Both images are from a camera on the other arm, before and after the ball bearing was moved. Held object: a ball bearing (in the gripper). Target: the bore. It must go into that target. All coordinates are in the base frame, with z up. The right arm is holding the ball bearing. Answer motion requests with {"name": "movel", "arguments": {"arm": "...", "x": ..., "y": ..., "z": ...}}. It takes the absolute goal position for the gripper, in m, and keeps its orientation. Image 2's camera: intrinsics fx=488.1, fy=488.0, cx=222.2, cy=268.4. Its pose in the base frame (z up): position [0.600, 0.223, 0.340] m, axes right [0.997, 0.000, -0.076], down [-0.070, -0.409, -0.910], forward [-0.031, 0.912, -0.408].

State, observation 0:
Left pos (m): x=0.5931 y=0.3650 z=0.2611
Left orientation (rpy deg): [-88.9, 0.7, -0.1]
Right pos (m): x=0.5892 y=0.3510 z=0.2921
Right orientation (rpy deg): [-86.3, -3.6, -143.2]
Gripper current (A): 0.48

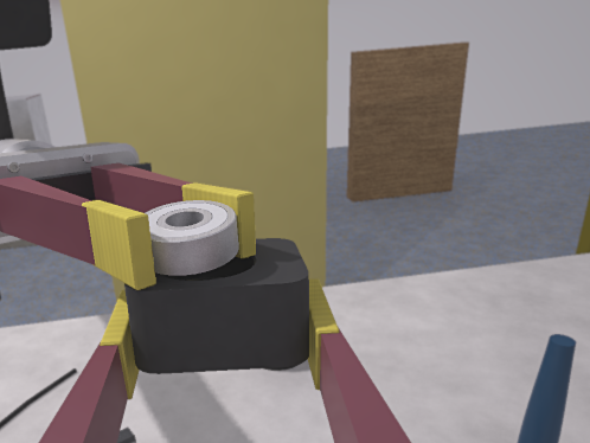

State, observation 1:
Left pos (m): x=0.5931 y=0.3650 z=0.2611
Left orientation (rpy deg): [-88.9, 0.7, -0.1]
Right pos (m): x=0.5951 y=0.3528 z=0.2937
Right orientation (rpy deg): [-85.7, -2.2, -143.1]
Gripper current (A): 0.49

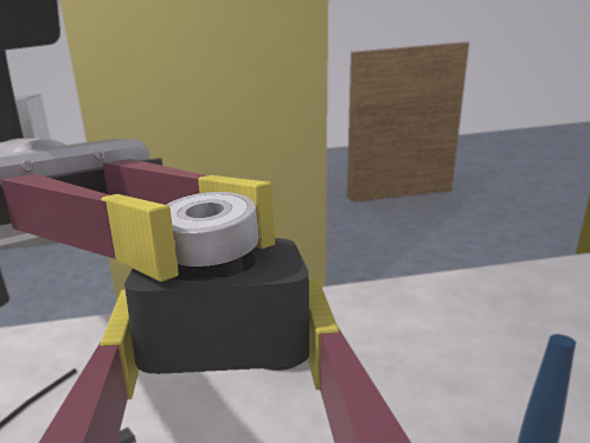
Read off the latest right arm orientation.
[-85.7, -2.2, -143.1]
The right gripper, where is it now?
x=0.5951 y=0.3528 z=0.2937
